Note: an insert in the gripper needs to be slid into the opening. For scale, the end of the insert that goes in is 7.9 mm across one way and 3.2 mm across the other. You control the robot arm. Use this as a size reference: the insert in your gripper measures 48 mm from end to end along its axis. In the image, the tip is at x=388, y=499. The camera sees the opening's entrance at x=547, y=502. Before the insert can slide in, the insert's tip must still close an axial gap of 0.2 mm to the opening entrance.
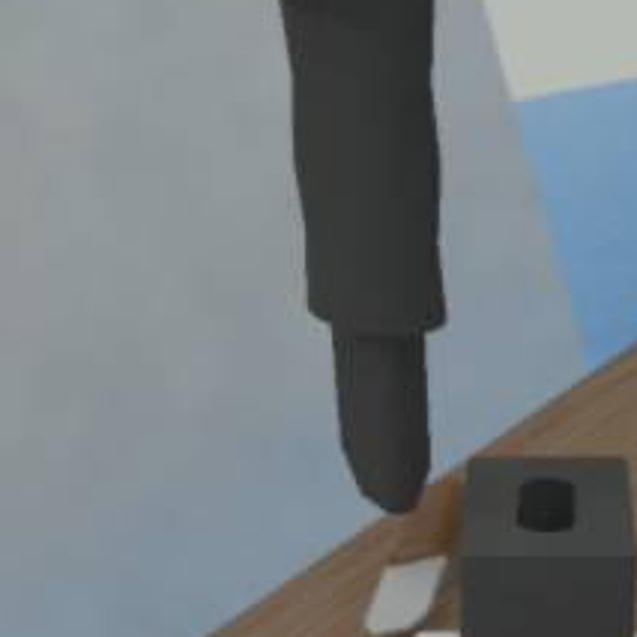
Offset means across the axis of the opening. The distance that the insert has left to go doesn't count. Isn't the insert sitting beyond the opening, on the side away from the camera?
Yes
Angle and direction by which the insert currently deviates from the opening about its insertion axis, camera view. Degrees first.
34° counterclockwise
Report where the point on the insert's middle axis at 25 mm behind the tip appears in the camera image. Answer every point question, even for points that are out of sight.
x=358, y=52
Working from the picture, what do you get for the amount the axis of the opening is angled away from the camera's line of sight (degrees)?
66 degrees
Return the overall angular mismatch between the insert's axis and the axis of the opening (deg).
0 degrees
